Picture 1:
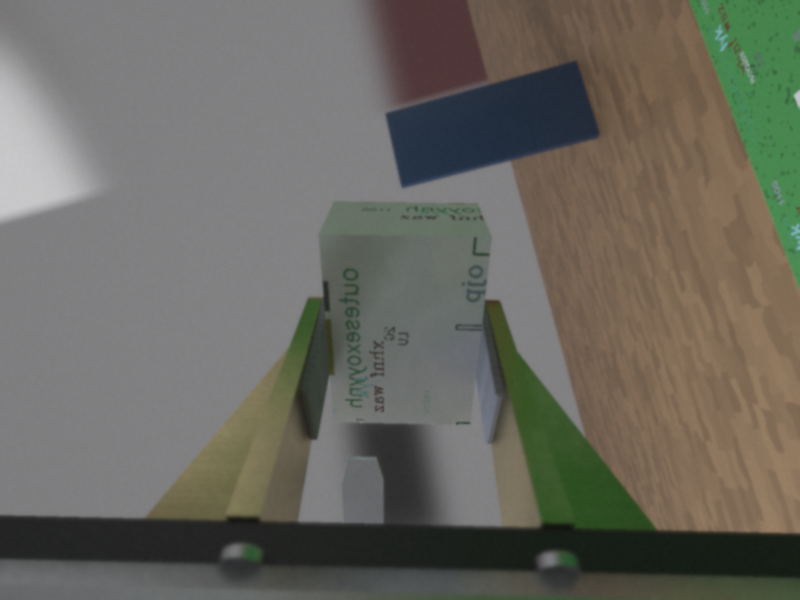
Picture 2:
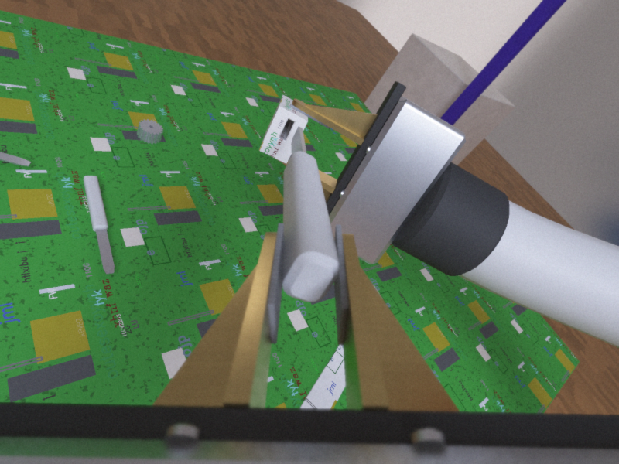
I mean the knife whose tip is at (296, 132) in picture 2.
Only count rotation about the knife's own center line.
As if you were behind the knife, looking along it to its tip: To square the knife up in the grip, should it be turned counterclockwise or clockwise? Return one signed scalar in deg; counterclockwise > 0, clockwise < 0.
+26
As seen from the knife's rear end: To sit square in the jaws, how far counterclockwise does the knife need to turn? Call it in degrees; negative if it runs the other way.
+26
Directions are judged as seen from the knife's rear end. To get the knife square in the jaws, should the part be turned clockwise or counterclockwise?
counterclockwise
